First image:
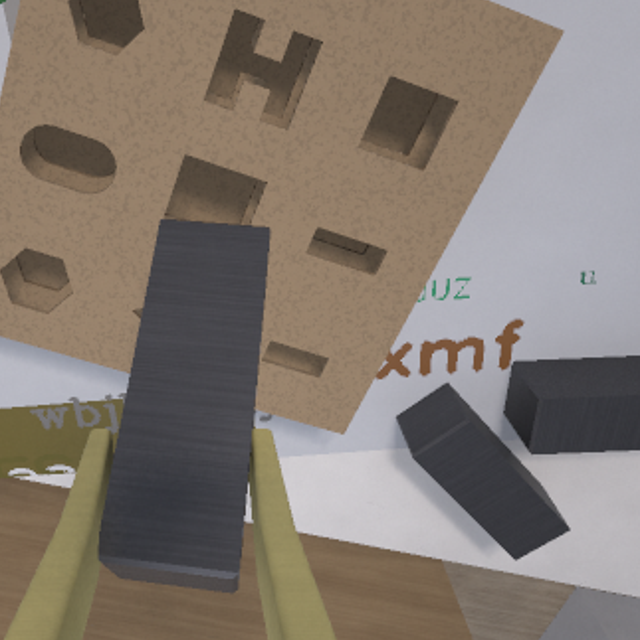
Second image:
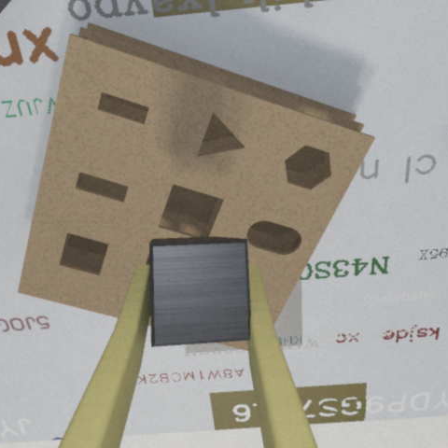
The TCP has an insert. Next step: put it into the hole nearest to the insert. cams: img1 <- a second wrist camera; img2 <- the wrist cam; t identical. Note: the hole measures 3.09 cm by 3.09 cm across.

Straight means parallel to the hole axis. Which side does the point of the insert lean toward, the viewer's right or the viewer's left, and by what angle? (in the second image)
The viewer's left, 4°

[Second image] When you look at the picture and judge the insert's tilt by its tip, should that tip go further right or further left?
The tip should go further right.

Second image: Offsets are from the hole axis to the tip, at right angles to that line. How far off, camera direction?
3.0 mm too far from the camera.

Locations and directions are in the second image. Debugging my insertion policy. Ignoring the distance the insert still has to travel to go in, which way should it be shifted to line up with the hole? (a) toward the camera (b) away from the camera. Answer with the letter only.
a

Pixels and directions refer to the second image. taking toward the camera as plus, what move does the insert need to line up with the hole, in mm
+3.0 mm

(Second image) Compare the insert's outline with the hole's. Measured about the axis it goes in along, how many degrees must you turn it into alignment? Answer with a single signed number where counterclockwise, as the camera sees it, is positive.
-19 degrees

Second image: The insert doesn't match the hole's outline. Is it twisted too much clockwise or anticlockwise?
anticlockwise

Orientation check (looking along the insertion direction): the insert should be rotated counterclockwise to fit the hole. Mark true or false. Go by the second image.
False

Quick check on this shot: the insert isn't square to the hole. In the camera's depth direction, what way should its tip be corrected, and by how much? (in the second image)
Toward the camera, 35°

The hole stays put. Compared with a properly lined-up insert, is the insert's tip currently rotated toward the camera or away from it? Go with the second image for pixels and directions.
The tip is rotated 35° away from the camera.

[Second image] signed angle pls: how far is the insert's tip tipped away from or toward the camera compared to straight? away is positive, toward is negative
+35°
